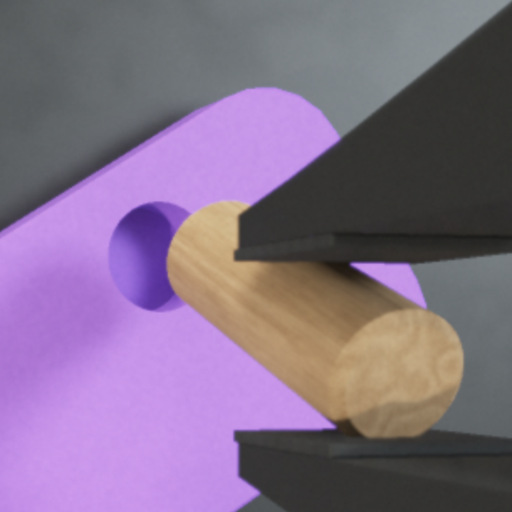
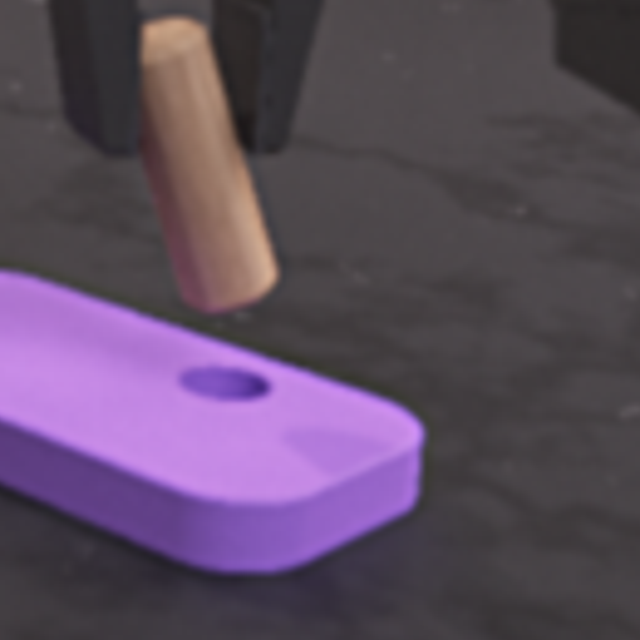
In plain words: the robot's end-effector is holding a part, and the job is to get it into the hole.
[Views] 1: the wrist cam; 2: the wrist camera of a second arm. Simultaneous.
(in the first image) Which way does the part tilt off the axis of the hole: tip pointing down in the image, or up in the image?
up
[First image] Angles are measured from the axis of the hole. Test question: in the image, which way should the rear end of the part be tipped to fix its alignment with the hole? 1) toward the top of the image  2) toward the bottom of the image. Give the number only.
1
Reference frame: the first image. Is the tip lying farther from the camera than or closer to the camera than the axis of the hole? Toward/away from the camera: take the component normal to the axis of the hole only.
farther
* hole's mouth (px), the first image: [160, 256]
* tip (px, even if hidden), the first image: [217, 254]
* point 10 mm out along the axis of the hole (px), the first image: [197, 250]
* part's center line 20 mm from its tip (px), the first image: [310, 319]
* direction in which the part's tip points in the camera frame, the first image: [-0.23, -0.36, 0.90]
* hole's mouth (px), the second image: [224, 383]
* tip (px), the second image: [231, 291]
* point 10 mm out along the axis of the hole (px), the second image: [230, 308]
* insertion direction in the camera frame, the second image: [-0.06, 0.98, 0.18]
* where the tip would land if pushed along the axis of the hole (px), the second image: [223, 386]
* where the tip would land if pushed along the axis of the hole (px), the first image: [168, 261]
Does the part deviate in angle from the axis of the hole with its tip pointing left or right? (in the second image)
right
